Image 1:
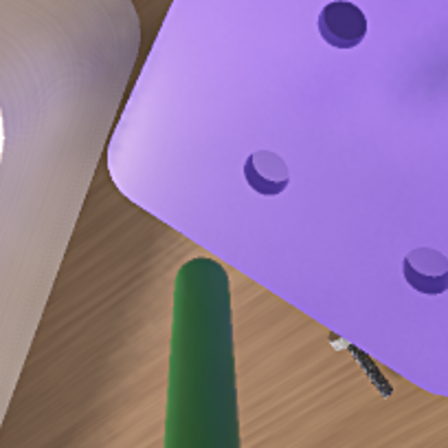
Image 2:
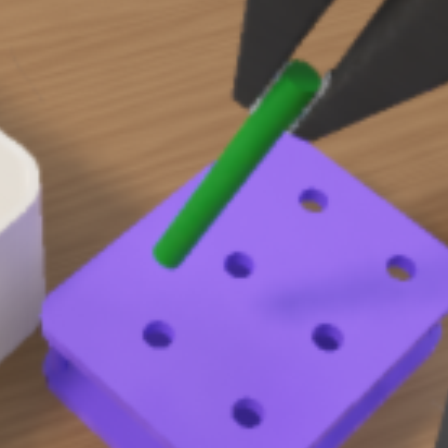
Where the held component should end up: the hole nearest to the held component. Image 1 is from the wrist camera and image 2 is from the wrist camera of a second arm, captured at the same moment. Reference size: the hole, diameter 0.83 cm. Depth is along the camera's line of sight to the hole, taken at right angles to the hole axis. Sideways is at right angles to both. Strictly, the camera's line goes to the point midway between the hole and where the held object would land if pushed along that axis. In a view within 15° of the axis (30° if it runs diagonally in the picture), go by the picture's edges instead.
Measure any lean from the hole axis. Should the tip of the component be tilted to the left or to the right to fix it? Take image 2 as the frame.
The tip should be tilted to the right.

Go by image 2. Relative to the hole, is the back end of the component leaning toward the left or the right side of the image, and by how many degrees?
Toward the right side, 20 degrees

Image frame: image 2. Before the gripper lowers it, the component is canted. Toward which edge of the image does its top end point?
Right
